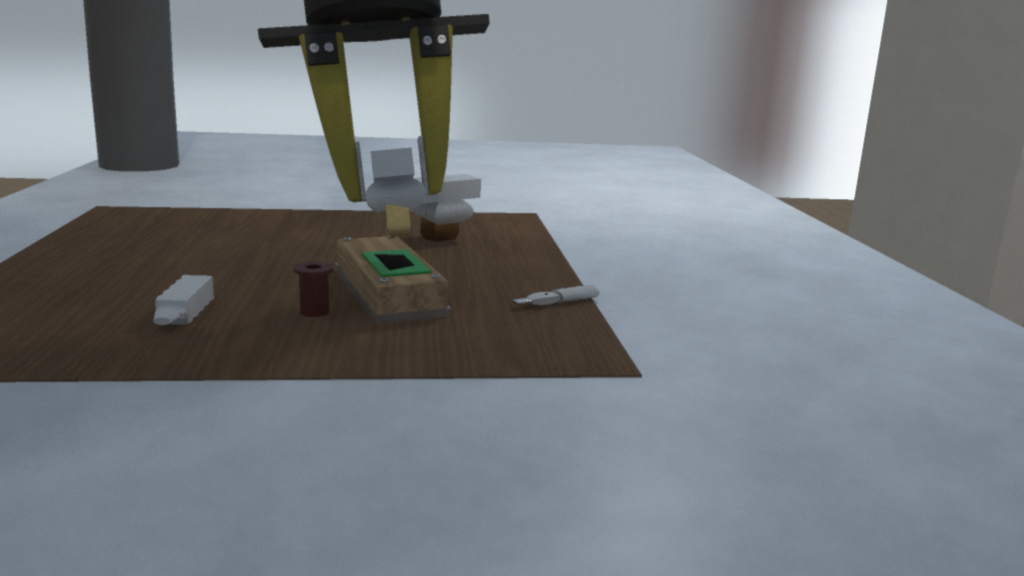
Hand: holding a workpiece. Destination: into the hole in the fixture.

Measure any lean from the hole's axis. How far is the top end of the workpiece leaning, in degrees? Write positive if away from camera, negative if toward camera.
+16°
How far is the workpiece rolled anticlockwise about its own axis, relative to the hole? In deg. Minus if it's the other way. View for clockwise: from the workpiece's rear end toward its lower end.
-14
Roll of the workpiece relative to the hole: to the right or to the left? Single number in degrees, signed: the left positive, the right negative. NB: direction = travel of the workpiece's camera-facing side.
14
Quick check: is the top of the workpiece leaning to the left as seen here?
Yes.
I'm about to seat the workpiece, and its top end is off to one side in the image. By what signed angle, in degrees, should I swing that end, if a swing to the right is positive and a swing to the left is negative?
7°
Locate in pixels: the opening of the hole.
(395, 261)
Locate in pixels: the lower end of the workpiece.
(399, 235)
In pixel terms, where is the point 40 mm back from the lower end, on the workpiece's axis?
(391, 166)
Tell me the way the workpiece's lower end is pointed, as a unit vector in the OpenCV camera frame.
[0.11, 0.99, 0.05]
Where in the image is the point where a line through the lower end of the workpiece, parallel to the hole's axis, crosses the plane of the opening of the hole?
(399, 262)
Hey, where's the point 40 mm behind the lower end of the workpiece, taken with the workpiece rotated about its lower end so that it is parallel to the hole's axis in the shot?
(399, 166)
